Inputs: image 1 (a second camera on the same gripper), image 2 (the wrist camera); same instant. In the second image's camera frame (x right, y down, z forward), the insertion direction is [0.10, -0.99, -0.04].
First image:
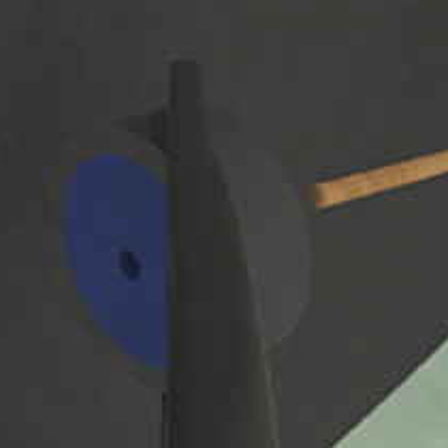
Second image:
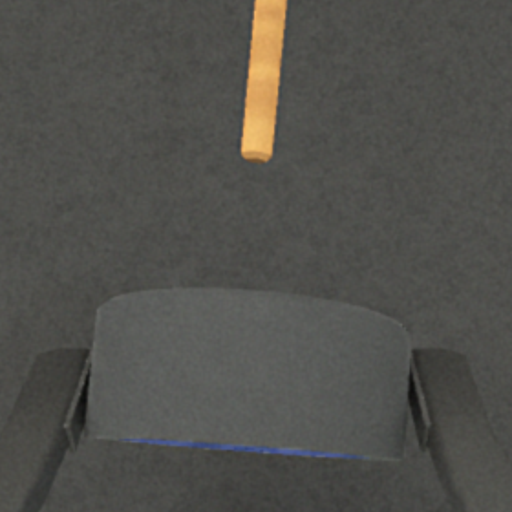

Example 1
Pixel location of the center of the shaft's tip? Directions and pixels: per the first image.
(314, 197)

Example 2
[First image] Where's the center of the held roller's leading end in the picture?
(210, 229)

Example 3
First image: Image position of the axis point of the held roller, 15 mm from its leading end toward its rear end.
(138, 261)

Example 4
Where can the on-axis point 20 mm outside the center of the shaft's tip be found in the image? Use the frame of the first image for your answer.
(224, 221)

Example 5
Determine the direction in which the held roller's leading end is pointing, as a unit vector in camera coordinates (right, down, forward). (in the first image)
[0.70, -0.29, 0.66]

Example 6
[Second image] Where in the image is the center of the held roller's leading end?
(254, 324)

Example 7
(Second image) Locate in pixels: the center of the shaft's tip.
(255, 160)

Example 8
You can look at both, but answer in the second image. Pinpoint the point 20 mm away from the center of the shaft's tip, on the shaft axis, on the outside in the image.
(241, 312)

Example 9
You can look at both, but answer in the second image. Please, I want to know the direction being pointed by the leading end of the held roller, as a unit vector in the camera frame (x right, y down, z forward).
[0.07, -0.99, 0.11]

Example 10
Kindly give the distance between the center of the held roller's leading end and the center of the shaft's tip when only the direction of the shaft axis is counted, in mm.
21 mm

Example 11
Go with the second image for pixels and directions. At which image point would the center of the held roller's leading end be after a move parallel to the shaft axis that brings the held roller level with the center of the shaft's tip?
(270, 164)

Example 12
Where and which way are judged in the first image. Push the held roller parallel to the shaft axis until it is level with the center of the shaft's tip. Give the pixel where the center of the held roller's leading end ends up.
(307, 202)

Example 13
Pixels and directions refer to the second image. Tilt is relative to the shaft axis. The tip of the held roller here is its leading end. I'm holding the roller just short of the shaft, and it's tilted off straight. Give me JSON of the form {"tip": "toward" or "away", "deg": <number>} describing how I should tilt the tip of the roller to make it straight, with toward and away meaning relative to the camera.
{"tip": "toward", "deg": 9}

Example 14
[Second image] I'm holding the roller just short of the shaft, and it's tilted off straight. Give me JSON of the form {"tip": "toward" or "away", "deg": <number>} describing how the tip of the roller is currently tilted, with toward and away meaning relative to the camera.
{"tip": "away", "deg": 9}

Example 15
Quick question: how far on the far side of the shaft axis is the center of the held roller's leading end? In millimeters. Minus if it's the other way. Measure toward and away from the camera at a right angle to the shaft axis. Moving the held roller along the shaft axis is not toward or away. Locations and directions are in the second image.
1

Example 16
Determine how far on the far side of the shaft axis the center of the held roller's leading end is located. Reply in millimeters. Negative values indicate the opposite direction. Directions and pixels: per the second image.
1

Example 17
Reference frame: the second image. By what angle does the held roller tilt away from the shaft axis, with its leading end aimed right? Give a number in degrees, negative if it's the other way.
-1

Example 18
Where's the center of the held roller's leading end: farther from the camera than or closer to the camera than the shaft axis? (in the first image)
Farther
